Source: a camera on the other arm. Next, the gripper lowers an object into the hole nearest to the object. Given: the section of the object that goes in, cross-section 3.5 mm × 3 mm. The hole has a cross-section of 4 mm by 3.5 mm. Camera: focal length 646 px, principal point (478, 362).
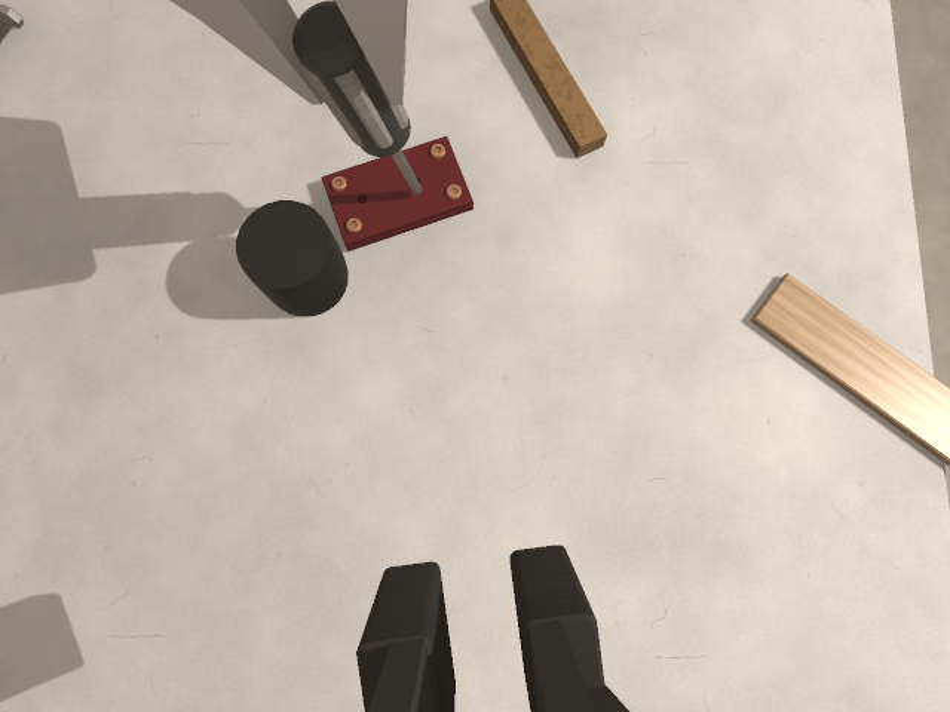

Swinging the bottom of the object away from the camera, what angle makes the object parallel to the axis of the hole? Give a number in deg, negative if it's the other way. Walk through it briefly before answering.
Bottom at (417, 190)
50 mm back along its center line: (382, 129)
If it were straight, that would be at (403, 105)
The difference has a component of 18.2 px closer to the camera
At about 3.15 px/mm, that's 18.2 / 3.15 = 5.8 mm
Its back end leans asin(5.8 / 50) = 7° that way, so its bottom points farther from the camera
Final answer: -7

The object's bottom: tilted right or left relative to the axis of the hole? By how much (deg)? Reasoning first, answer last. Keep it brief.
Bottom at (417, 190)
50 mm back along its center line: (382, 129)
If it were straight, that would be at (403, 105)
The difference has a component of 24.9 px left
At about 3.54 px/mm, that's 24.9 / 3.54 = 7.0 mm
Its back end leans asin(7.0 / 50) = 8° that way, so its bottom points right
Final answer: 8° right

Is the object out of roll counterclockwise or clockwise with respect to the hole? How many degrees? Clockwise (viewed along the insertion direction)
Can't tell exactly from this view: somewhere between 25° clockwise and 15° counterclockwise. A closer look or another angle would help.

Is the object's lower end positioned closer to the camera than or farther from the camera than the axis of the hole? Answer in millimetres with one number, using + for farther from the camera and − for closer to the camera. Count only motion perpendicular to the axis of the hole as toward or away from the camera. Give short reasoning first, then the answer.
Bottom at (417, 190), hole at (415, 181)
Gap along the axis ≈ 4.0 mm
Pushed straight in, it lands at (418, 195)
Its miss has a component of 14.2 px closer to the camera
Scale that way ≈ 2.5 px/mm
Offset = 14.2 / 2.5 = 5.7 mm
Final answer: -5.7
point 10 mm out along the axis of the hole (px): (413, 167)
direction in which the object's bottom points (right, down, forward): [0.11, 0.08, 0.99]
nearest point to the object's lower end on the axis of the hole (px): (414, 176)
